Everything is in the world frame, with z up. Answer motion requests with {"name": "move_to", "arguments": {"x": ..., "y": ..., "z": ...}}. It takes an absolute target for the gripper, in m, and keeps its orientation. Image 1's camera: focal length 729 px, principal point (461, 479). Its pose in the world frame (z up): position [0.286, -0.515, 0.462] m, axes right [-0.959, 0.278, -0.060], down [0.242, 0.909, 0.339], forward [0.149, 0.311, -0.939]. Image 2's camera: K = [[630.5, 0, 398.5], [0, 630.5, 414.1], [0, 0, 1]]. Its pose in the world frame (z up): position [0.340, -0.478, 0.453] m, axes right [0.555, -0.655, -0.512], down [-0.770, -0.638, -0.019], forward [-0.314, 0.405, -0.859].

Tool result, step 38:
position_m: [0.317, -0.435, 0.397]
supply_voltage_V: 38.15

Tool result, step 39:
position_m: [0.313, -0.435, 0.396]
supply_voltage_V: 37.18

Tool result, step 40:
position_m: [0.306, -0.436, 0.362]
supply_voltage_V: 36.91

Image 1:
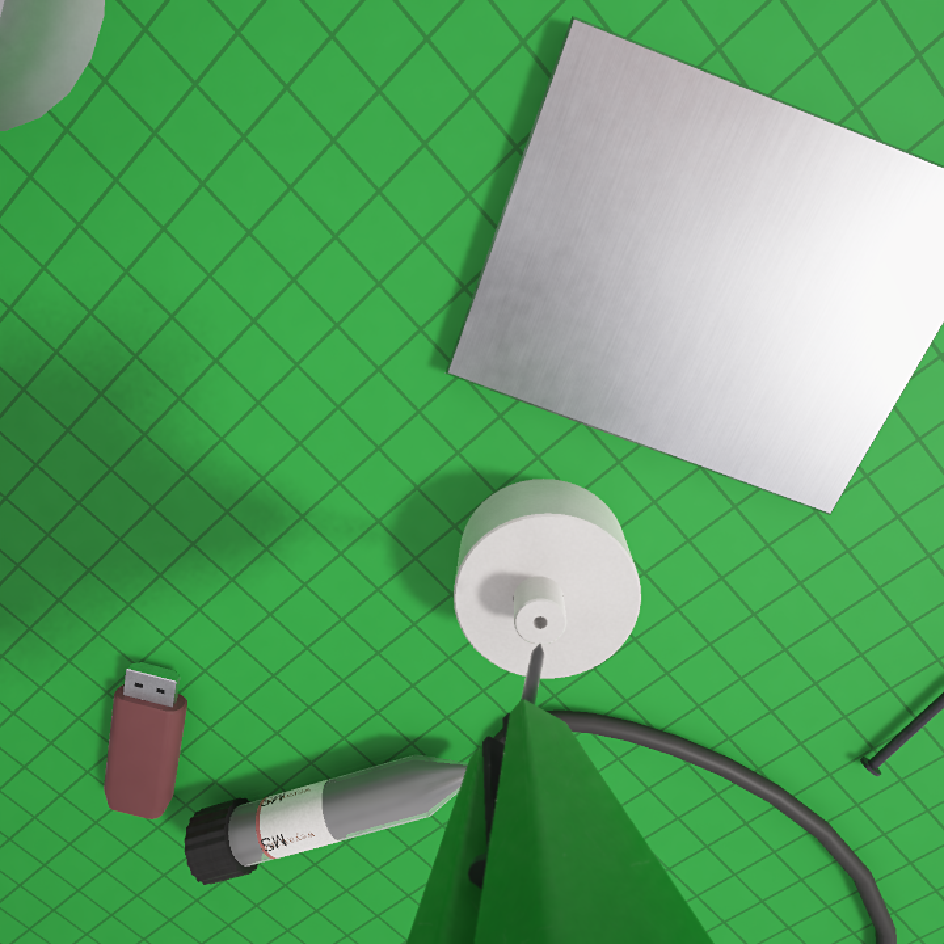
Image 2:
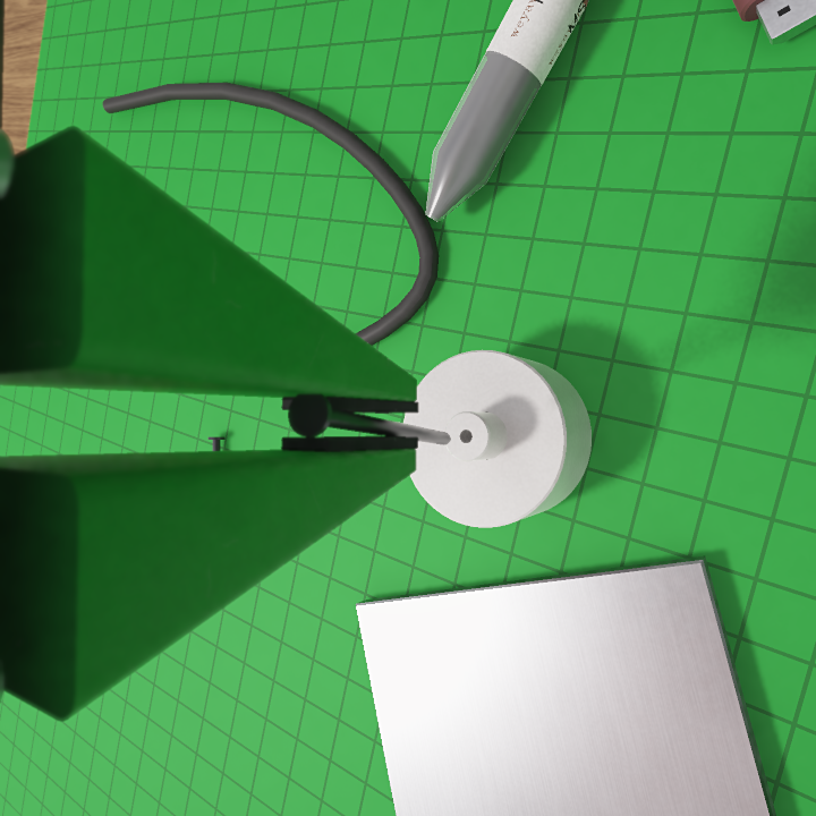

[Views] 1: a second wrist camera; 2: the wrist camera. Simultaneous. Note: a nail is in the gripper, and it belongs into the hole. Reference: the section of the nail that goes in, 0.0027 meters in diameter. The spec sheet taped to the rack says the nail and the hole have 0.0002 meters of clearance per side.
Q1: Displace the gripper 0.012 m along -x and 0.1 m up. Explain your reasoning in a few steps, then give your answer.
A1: Now at [0.306, -0.436, 0.362]
Move by [-0.012, 0.000, 0.100]
x: 0.306 - 0.012 = 0.294
y: -0.436 + 0.000 = -0.436
z: 0.362 + 0.100 = 0.462
=> {"name": "move_to", "arguments": {"x": 0.294, "y": -0.436, "z": 0.462}}
